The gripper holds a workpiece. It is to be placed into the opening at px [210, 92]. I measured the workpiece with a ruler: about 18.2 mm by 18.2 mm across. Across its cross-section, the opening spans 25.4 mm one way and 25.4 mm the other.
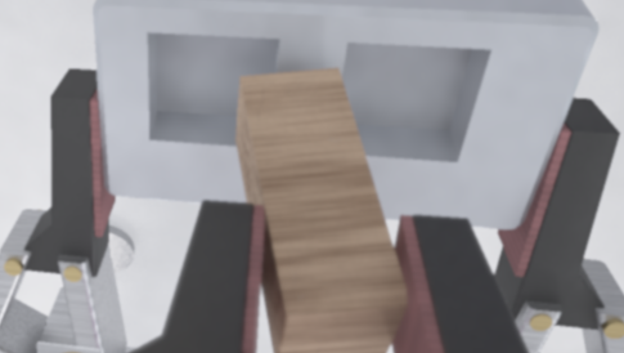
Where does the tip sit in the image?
x=284, y=104
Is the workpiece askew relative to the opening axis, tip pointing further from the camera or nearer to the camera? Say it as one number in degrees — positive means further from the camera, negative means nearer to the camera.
-15
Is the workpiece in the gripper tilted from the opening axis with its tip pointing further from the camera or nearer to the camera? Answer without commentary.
Nearer
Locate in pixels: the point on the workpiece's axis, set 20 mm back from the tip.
x=303, y=186
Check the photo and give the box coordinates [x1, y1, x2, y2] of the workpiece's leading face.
[235, 66, 338, 139]
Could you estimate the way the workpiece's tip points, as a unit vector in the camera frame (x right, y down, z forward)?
[-0.05, -0.81, 0.59]
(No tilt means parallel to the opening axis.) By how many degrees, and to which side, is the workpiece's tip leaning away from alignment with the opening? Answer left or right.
13 degrees, left
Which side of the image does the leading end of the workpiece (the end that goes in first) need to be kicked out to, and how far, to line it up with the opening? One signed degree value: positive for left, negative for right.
-13°
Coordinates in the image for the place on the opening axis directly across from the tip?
x=208, y=104
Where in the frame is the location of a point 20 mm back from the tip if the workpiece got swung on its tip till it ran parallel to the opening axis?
x=282, y=165
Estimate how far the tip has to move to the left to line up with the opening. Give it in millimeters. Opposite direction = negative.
15
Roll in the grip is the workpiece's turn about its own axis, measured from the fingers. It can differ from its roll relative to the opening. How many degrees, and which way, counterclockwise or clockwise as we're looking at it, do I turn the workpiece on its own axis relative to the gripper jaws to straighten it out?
2 degrees counterclockwise
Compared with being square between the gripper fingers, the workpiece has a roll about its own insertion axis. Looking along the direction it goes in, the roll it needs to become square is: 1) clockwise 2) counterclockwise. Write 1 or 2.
2
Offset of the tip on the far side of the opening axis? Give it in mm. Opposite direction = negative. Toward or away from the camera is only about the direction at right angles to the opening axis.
-1
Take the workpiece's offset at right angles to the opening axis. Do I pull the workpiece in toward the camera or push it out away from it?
Push it out away from the camera, 1 mm.
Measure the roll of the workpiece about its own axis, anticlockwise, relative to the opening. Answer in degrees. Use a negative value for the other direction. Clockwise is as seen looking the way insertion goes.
1
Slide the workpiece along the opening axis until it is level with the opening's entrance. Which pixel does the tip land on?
x=284, y=92
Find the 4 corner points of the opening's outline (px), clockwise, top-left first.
x=147, y=32, x=279, y=39, x=268, y=148, x=149, y=140
